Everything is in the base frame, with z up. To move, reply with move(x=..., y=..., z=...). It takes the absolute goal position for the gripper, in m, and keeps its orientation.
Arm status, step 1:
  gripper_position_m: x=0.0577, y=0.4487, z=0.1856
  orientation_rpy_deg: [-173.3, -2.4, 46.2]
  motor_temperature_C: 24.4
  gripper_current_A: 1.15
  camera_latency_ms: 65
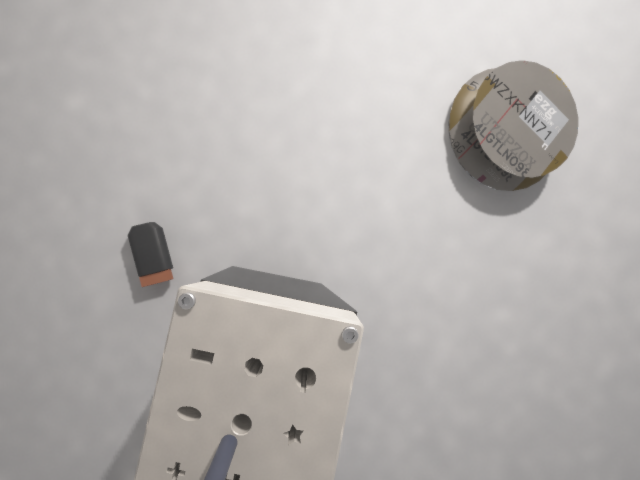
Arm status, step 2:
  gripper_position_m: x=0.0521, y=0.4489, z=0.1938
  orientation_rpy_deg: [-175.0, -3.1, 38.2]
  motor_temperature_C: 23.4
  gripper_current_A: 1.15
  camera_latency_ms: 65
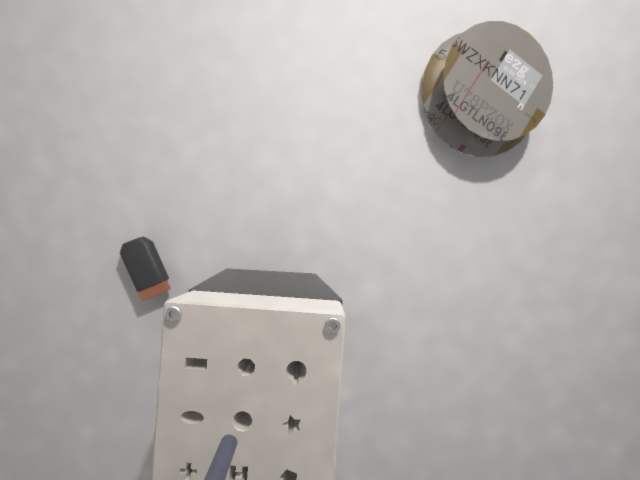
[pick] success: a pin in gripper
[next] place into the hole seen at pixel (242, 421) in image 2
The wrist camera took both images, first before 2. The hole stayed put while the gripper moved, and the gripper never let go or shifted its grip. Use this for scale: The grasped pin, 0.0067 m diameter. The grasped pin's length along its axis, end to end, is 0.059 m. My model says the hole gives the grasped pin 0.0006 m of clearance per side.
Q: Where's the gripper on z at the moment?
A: 0.1938
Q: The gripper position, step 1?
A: x=0.0577, y=0.4487, z=0.1856
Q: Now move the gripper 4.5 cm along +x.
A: move(x=0.0971, y=0.4489, z=0.1938)
